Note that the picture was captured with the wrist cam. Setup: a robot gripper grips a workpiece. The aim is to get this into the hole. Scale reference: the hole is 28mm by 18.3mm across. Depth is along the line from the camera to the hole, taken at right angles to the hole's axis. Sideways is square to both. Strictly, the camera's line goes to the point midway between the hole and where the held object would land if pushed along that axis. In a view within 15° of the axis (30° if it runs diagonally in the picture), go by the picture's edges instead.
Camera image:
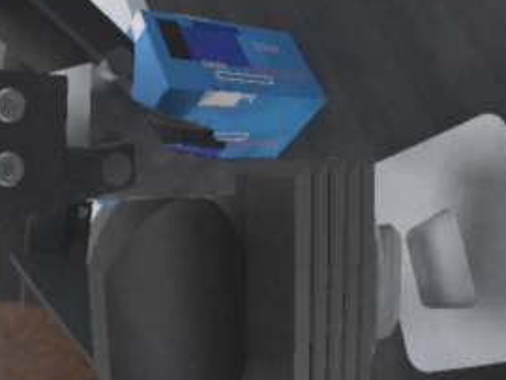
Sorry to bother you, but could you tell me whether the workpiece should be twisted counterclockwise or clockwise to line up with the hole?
Counterclockwise
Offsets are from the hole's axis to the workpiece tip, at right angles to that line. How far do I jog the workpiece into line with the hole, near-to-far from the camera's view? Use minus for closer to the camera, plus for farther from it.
-1 mm
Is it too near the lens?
No
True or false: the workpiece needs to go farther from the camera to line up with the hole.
False
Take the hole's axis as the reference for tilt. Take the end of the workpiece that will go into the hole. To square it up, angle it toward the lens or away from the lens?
Away from the lens
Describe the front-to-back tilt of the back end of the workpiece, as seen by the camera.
Leaning away from the camera
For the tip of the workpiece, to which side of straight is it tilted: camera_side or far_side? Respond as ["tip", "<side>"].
["tip", "camera_side"]
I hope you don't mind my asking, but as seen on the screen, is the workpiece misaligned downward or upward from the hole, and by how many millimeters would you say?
Upward, 2 mm
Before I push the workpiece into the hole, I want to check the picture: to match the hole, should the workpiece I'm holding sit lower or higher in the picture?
lower
